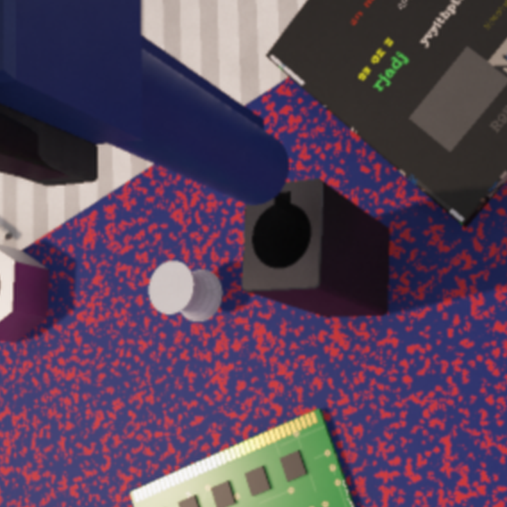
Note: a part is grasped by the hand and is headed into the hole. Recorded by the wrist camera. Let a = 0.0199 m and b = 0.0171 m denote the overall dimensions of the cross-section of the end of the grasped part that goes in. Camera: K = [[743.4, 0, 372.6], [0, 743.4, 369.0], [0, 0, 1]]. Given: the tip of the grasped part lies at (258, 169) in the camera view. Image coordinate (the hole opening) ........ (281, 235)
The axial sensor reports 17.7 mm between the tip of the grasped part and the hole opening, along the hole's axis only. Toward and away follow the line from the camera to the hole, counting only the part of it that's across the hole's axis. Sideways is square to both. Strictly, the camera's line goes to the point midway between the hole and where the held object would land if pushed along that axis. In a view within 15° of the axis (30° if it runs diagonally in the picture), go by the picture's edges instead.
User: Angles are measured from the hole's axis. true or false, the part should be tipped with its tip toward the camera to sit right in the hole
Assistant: true
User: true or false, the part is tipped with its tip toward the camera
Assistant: false
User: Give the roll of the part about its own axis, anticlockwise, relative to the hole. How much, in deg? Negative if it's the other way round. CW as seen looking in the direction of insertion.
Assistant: 0.0
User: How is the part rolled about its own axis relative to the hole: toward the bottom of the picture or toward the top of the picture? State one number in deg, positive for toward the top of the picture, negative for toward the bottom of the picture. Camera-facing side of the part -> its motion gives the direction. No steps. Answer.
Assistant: 0.0
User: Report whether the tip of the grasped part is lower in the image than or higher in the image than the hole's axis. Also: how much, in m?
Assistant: 0.0113 m higher
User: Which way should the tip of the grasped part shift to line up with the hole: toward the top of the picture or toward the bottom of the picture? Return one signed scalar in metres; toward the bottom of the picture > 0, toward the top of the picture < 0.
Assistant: +0.0113
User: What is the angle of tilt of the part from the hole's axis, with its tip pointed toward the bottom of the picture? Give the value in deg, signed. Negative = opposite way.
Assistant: -2.1
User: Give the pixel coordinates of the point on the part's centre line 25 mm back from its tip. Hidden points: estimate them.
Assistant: (201, 138)
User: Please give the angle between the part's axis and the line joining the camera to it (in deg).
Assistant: 30.9
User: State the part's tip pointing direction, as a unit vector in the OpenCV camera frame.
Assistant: [0.32, 0.00, 0.95]
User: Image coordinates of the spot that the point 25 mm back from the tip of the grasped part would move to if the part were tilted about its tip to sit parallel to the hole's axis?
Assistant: (195, 130)
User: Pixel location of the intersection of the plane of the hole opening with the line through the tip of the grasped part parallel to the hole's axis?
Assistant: (293, 192)
